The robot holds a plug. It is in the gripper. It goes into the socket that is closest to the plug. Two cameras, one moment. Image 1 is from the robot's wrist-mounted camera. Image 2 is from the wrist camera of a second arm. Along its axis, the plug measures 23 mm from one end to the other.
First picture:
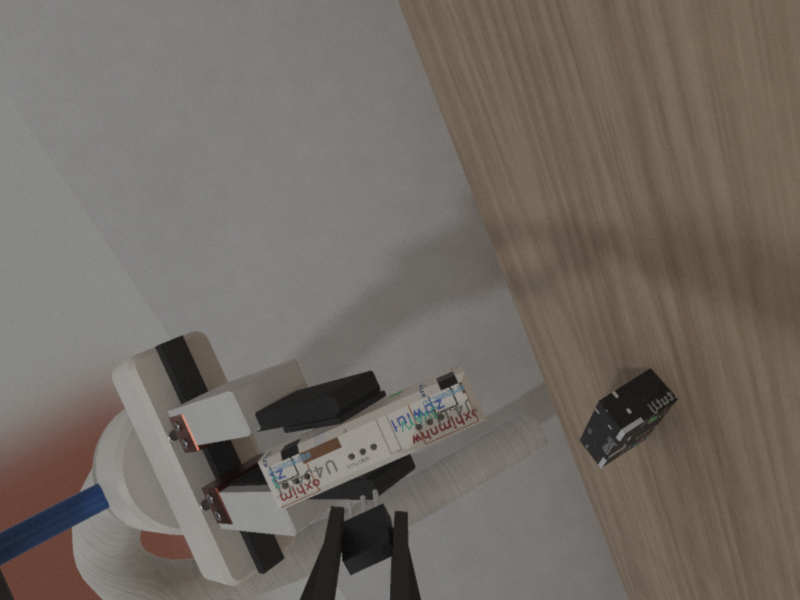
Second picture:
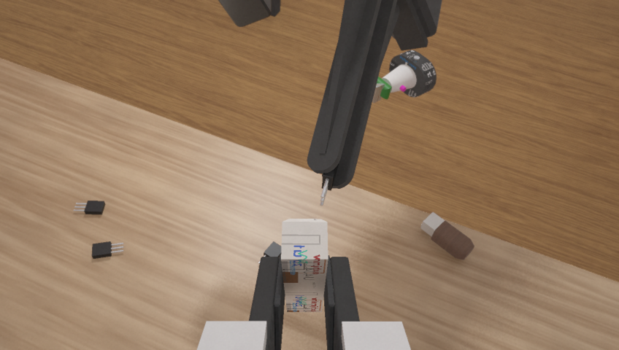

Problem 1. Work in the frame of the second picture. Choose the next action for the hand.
Swing the plug's tail end 15° left, pivoting on its tip. Shift the plug 5.9 mm left and 1.1 mm farther from the camera. Then slide it straight in.

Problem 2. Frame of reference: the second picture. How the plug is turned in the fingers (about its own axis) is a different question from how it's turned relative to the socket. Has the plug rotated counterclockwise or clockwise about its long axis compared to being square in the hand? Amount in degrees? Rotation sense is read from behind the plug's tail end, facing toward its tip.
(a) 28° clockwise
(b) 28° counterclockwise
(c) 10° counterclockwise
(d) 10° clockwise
b

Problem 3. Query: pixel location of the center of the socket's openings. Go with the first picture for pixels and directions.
(362, 451)

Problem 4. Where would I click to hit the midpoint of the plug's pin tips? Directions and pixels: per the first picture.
(362, 497)

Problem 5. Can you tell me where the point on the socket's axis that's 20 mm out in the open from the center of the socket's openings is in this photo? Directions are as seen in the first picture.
(358, 473)

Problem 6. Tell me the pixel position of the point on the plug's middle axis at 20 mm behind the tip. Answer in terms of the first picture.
(368, 548)

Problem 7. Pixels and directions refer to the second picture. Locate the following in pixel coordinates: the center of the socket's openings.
(307, 248)

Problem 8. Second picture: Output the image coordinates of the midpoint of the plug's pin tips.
(321, 201)

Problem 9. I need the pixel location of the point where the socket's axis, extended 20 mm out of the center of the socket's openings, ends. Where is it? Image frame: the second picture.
(307, 204)

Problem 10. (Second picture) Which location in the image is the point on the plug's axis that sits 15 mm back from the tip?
(330, 172)

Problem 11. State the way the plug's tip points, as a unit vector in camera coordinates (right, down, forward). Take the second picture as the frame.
[-0.26, 0.82, -0.52]

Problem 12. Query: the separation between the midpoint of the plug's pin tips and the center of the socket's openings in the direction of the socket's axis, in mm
20.9 mm

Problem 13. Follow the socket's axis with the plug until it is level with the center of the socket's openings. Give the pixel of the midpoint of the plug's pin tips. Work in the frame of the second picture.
(322, 247)

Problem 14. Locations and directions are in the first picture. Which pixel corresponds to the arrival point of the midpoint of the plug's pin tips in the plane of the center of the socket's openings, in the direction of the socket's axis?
(367, 471)

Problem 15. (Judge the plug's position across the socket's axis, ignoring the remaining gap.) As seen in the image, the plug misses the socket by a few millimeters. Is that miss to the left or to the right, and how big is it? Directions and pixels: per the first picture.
To the right, 2.3 mm

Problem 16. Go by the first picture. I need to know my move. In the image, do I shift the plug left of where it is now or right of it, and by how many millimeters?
Left of it, 2.3 mm
